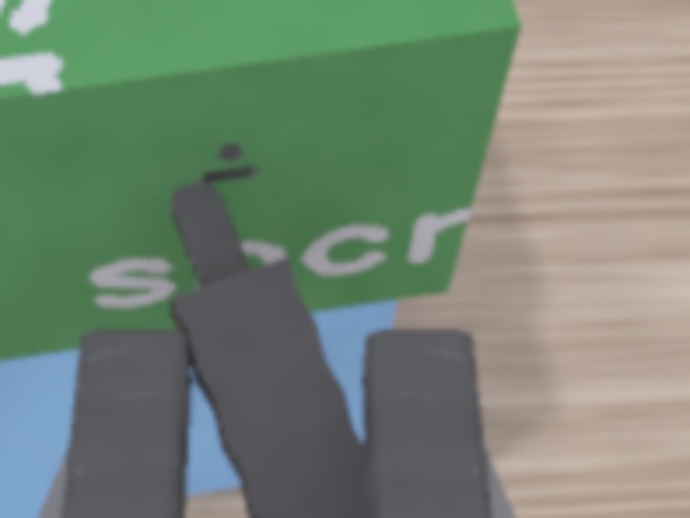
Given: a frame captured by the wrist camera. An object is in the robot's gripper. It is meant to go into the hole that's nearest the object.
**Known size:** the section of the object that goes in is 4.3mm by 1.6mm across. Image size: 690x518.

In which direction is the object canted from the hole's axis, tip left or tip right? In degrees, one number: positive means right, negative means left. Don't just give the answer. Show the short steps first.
Tip at (188, 186)
20 mm back along its center line: (277, 409)
If it were straight, that would be at (228, 407)
The difference has a component of 48.3 px right
At about 12.85 px/mm, that's 48.3 / 12.85 = 3.8 mm
Its tail end leans asin(3.8 / 20) = 11° that way, so its tip points left
=> -11

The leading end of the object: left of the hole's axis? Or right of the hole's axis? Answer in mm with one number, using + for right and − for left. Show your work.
Tip at (188, 186), hole at (230, 174)
Gap along the axis ≈ 0.5 mm
Pushed straight in, it lands at (187, 180)
Its miss has a component of 43.2 px left
Scale that way ≈ 12.1 px/mm
Offset = 43.2 / 12.1 = 3.6 mm
=> -3.6

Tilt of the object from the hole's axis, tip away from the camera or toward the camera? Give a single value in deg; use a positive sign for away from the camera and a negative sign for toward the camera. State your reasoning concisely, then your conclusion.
If it were straight, the object would be seen about 59° from end-on
It's seen about 73° from end-on
Its tail end leans 73 - 59 = 14° away from the camera, so its tip points toward the camera
=> -14
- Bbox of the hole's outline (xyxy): [202, 165, 257, 183]
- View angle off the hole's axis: 59°
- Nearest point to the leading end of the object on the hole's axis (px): (231, 179)
